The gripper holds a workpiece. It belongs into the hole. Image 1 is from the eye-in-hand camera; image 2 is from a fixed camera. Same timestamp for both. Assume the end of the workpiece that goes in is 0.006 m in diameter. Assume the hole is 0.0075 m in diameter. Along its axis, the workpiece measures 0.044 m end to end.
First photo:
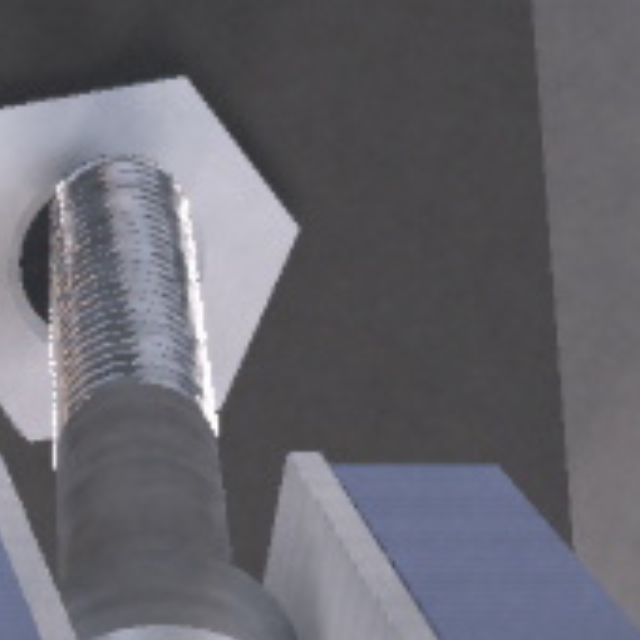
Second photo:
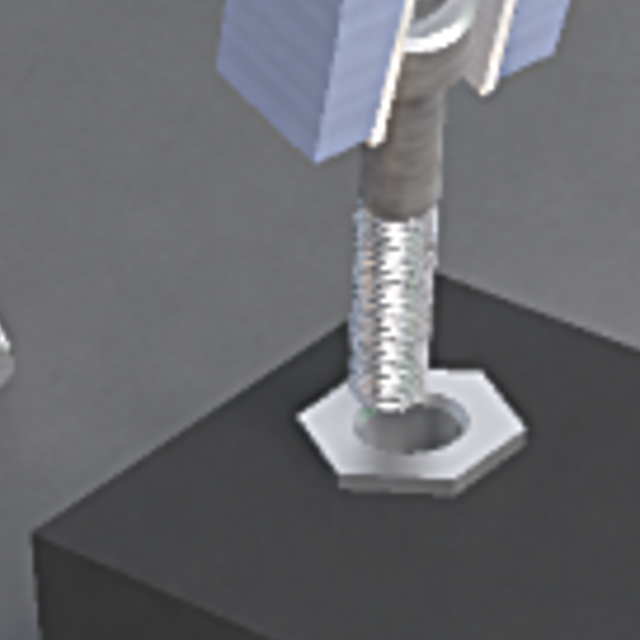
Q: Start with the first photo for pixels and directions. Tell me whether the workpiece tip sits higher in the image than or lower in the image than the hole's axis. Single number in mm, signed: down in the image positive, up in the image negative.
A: -2.3

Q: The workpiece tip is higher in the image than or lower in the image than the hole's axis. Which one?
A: Higher

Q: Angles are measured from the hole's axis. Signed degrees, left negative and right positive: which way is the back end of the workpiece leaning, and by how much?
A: -11°

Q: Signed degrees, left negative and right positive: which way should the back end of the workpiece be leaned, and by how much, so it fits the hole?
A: +11°

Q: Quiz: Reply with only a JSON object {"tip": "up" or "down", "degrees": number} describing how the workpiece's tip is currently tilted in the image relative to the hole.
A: {"tip": "up", "degrees": 18}

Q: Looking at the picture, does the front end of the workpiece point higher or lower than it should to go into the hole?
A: higher
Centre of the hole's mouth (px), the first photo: (106, 261)
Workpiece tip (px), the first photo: (118, 214)
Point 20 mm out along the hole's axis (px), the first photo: (238, 309)
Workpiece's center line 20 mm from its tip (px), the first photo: (133, 418)
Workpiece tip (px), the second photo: (387, 383)
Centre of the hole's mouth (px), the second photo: (411, 422)
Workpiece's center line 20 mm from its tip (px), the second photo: (397, 215)
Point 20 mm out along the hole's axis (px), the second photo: (402, 190)
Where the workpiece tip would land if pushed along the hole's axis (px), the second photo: (388, 411)
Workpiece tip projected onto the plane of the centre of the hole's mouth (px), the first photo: (103, 210)
